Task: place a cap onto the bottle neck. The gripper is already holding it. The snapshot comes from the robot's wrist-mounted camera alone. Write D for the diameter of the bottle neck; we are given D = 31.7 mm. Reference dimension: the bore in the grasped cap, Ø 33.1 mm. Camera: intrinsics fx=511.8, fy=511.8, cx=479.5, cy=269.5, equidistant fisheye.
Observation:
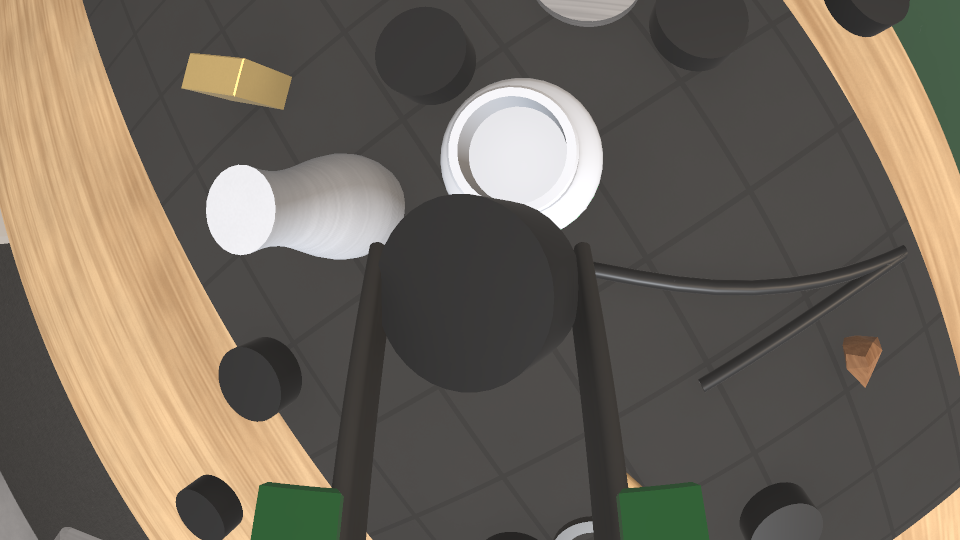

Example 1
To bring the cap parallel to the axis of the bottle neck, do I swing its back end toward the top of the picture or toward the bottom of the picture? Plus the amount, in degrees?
down, 3°

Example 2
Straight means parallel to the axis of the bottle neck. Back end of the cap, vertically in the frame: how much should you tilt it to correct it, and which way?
3°, down

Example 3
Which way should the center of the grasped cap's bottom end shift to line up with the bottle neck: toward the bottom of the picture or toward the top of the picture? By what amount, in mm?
up, 30.5 mm

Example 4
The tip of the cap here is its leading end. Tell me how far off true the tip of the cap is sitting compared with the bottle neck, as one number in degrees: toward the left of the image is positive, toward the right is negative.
-14°

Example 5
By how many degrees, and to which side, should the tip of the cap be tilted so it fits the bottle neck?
14° to the left
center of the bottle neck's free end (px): (511, 149)
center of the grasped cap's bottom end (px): (499, 285)
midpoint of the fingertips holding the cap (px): (480, 263)
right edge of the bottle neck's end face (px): (576, 149)
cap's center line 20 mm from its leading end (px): (457, 294)
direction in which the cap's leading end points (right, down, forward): [0.42, -0.06, 0.90]
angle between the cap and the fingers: 51°

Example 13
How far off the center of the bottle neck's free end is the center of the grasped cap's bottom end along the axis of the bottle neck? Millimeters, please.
Can't tell exactly from nearly end-on: probably 7 to 20 mm. A side view would help.
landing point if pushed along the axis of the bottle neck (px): (505, 279)
